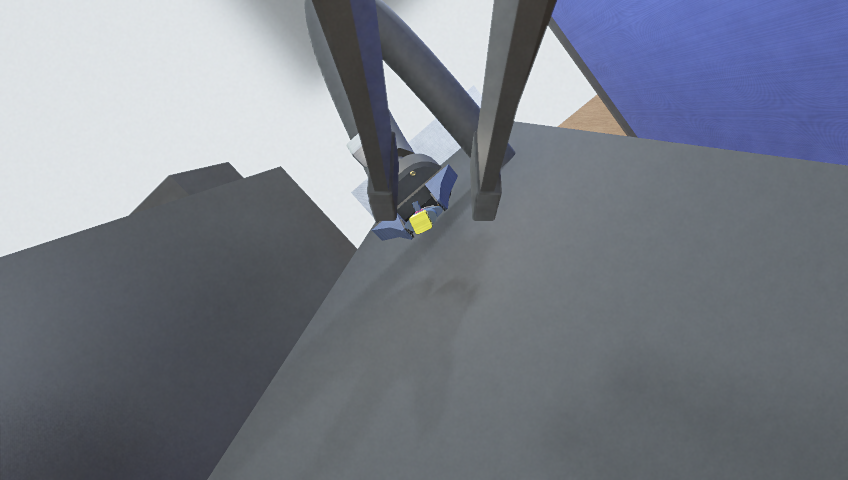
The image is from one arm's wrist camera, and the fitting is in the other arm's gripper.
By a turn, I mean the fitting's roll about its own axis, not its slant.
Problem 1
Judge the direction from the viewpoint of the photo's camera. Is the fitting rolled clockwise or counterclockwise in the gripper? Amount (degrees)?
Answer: Clockwise, 15°

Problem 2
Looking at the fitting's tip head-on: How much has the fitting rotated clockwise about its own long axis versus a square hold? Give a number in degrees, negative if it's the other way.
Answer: +15

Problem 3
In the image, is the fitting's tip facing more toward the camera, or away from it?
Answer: Toward

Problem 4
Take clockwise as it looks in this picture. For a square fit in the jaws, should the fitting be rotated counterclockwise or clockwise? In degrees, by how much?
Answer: Counterclockwise, 15°

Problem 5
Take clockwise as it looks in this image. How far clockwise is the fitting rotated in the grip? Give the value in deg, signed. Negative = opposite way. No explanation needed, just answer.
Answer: +15
